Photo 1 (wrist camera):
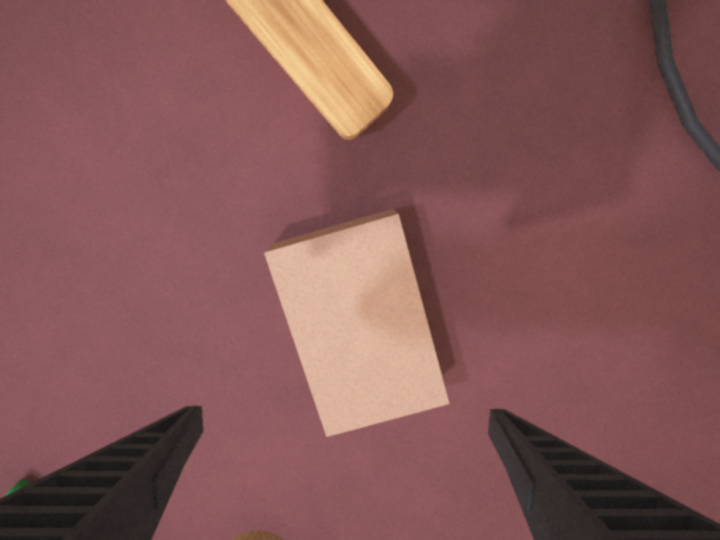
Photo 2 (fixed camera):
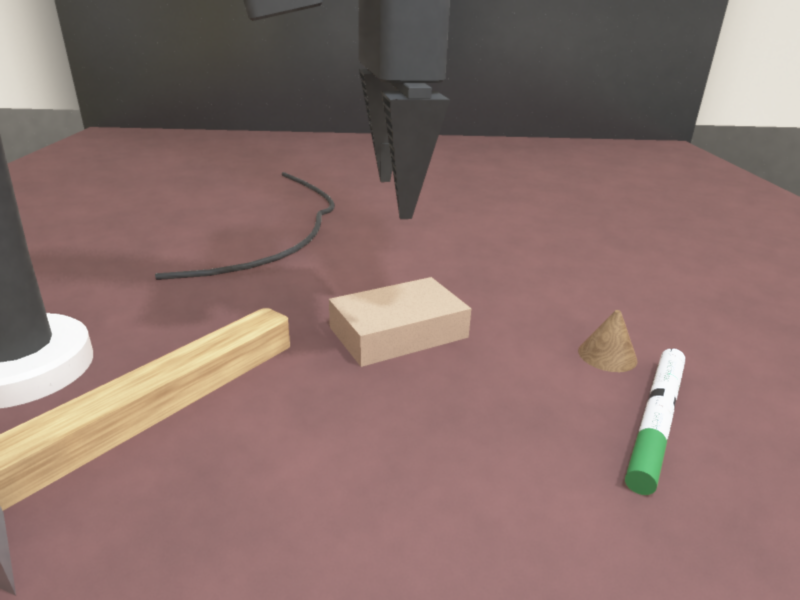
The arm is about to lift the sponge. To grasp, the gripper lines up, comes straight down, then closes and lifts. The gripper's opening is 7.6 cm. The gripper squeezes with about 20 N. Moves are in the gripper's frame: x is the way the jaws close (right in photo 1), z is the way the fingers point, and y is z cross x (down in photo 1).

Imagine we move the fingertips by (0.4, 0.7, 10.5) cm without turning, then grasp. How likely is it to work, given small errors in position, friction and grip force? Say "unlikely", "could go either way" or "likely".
likely

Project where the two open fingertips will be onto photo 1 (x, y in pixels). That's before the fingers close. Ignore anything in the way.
(280, 317) and (434, 319)
